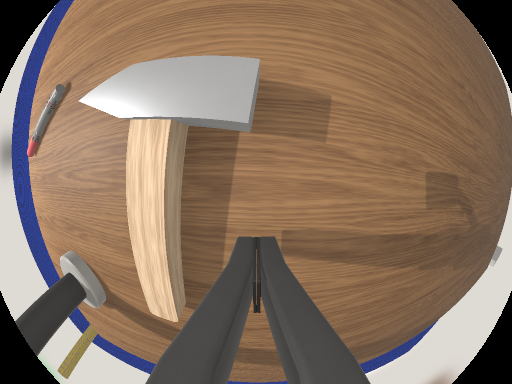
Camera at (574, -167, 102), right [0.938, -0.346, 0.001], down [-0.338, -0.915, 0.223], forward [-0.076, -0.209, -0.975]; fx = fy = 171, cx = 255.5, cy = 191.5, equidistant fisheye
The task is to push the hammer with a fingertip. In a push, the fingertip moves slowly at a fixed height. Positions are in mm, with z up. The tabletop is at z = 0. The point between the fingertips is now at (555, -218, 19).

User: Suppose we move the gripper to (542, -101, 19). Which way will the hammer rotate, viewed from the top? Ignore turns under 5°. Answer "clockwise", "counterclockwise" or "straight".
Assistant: counterclockwise

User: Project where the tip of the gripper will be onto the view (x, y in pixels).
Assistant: (163, 72)

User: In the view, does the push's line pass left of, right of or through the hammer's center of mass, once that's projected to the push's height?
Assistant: Right of it
